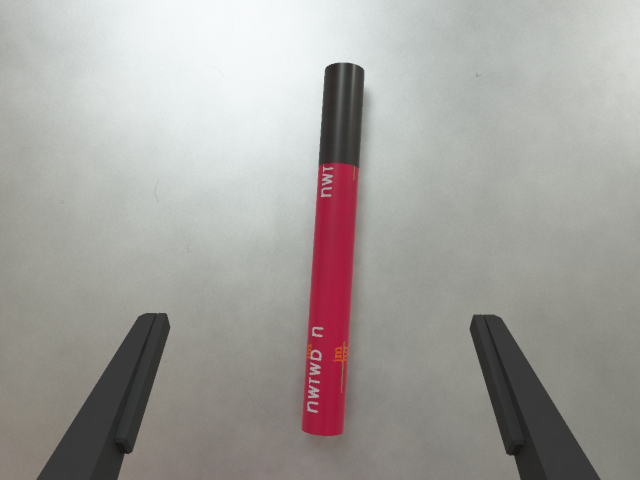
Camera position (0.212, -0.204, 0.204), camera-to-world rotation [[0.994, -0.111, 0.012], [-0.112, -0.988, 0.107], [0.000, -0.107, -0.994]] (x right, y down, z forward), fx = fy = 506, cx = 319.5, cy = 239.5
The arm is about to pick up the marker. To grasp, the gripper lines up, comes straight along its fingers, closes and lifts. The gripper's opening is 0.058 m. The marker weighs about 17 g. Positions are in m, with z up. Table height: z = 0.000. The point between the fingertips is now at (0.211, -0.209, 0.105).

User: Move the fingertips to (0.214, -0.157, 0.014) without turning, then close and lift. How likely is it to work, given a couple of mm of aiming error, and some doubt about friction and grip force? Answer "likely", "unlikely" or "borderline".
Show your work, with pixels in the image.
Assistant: Open fingertips: (238, 170) and (389, 171)
Their height above the table: 0.014 m
Way in: clear.
The fingers overlap it by 0.005 m from their tips.
They meet a corner or a slope.
That's too steep for friction to hold.
Answer: unlikely

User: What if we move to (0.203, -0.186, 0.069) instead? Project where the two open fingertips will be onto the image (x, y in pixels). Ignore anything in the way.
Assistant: (172, 230) and (387, 231)

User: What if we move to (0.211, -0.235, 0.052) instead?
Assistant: (230, 399) and (429, 400)
